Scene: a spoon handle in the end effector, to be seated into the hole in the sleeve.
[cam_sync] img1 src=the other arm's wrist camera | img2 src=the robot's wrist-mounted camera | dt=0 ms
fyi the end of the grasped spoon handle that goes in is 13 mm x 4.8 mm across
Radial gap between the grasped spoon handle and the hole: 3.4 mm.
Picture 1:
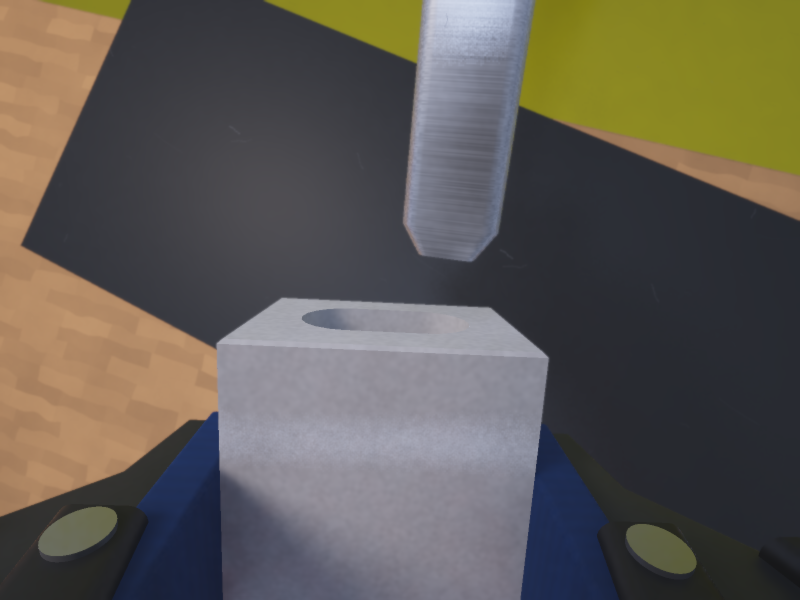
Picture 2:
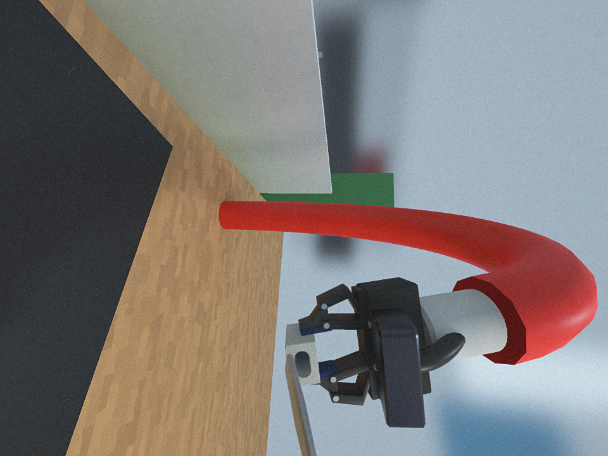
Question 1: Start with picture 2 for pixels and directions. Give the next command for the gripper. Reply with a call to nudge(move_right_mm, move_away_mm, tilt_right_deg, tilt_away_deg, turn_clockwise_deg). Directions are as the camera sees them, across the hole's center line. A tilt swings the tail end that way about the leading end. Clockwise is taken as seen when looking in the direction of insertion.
nudge(10.3, 6.7, -8, 3, -13)

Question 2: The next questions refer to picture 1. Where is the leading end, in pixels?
x=446, y=256

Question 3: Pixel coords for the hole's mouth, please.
x=386, y=319

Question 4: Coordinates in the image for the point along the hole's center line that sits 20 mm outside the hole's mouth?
x=394, y=142

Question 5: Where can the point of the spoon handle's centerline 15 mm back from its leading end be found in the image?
x=460, y=141

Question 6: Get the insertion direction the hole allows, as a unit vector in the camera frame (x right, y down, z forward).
[-0.05, 0.98, 0.18]

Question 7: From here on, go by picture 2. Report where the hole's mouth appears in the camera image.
x=302, y=364

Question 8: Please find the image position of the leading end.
x=288, y=360

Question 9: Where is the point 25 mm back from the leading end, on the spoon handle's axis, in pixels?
x=292, y=380

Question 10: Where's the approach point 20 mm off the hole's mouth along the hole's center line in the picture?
x=303, y=381

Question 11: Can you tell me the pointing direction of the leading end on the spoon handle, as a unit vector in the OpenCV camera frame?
[-0.16, 0.06, 0.99]

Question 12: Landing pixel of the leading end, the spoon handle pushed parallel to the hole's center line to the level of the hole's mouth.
x=288, y=355

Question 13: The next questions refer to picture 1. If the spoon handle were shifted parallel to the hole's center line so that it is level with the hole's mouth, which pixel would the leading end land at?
x=442, y=307
